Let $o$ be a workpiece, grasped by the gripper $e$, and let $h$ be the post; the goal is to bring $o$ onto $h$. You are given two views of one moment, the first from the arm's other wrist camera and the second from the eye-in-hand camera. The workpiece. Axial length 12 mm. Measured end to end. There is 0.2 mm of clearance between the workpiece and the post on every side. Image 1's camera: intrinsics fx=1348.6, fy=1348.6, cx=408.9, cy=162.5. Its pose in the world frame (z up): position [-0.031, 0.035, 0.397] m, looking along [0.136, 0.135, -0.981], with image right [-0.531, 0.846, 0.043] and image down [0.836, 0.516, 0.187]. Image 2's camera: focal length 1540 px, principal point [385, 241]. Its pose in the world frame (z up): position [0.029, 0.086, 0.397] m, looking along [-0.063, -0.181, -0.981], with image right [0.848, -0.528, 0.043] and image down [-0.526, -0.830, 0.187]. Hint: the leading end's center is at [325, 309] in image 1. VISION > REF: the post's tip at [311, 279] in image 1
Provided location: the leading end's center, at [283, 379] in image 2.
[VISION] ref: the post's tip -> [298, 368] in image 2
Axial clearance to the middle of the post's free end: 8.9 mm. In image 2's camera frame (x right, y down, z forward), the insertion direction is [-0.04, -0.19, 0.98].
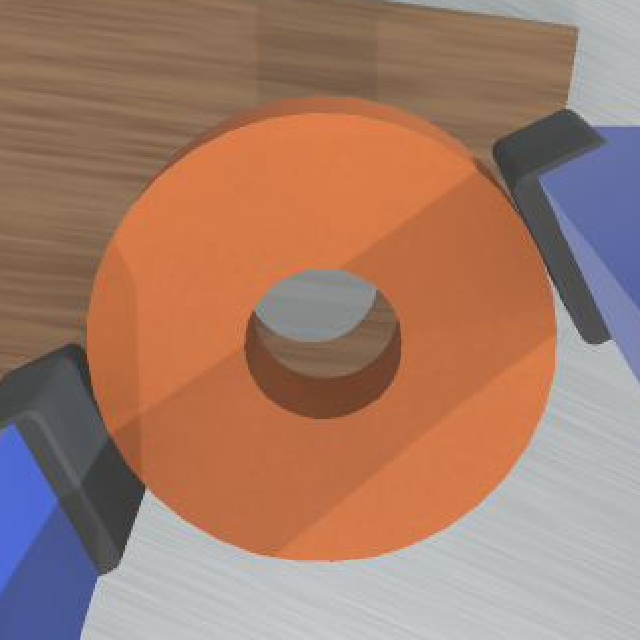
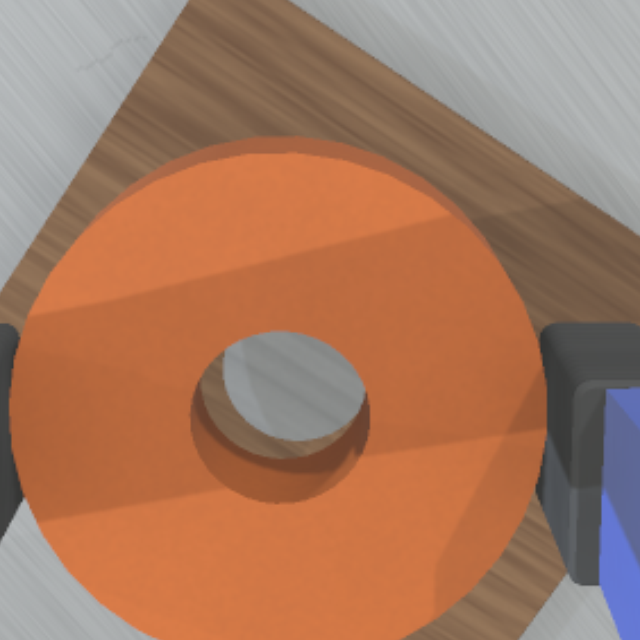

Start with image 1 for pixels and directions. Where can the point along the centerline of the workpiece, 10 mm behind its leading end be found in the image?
[324, 339]

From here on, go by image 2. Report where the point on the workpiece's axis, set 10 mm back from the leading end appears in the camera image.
[280, 412]

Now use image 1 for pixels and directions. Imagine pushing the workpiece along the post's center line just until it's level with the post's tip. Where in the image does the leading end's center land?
[327, 285]

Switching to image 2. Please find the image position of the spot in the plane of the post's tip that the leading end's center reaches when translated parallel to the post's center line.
[285, 354]

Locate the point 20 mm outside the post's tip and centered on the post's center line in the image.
[295, 432]

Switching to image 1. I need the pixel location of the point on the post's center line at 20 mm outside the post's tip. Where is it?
[305, 335]

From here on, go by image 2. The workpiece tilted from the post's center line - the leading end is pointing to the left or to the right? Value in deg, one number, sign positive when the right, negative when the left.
0

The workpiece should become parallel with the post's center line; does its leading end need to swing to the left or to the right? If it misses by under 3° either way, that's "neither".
neither

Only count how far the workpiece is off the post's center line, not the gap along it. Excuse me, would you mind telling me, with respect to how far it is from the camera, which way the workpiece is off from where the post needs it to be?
Too near the camera

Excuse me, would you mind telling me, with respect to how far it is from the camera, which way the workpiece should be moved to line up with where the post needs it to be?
Farther from the camera
